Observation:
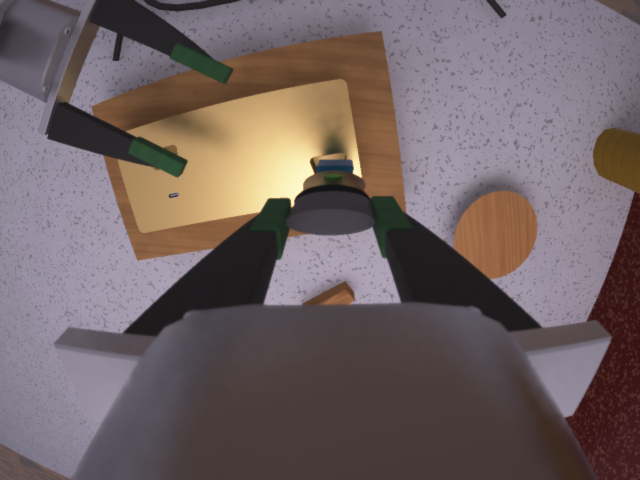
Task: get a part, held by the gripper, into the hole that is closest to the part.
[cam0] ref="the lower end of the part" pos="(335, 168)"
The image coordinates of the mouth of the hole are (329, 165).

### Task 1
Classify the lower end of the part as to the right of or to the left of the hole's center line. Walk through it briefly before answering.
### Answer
Tip at (335, 168), hole at (329, 165)
Gap along the axis ≈ 9.8 mm
Pushed straight in, it lands at (335, 165)
Its miss has a component of 6.5 px right
Scale that way ≈ 1.47 px/mm
Offset = 6.5 / 1.47 = 4.4 mm
Final answer: Right
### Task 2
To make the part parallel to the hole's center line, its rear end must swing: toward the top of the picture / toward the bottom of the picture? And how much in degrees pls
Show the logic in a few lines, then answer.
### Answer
Tip at (335, 168)
50 mm back along its center line: (334, 183)
If it were straight, that would be at (336, 187)
The difference has a component of 4.2 px toward the top of the picture
At about 1.87 px/mm, that's 4.2 / 1.87 = 2.2 mm
Its rear end leans asin(2.2 / 50) = 3° that way, so its tip points toward the bottom of the picture
Final answer: 3° down
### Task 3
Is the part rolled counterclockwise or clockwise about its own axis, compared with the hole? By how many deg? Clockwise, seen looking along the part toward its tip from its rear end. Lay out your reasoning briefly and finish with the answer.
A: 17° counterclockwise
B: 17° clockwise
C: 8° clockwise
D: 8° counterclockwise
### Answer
Across its tip, its midline runs from (320, 168) to (351, 168)
Matched to the hole, that would run from (320, 170) to (351, 165)
So it's rolled about 8° clockwise
Final answer: C
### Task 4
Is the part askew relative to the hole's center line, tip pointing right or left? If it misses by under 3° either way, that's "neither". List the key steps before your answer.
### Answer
Tip at (335, 168)
50 mm back along its center line: (334, 183)
If it were straight, that would be at (336, 187)
The difference has a component of 2.7 px left
At about 1.93 px/mm, that's 2.7 / 1.93 = 1.4 mm
Its rear end leans asin(1.4 / 50) = 2° that way, so its tip points right
Final answer: neither
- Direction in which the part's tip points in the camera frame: [0.06, -0.35, 0.94]
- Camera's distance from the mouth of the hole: 24.3 cm
